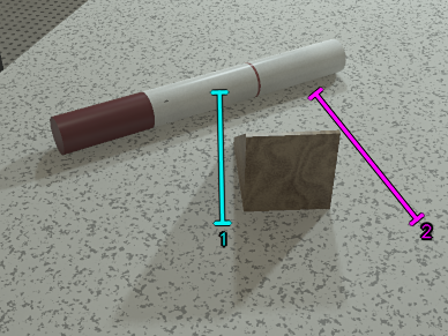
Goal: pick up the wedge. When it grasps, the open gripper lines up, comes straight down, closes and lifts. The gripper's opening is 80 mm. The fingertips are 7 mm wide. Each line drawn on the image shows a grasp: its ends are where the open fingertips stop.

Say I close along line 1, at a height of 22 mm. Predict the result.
The fingers miss it, and close on air.
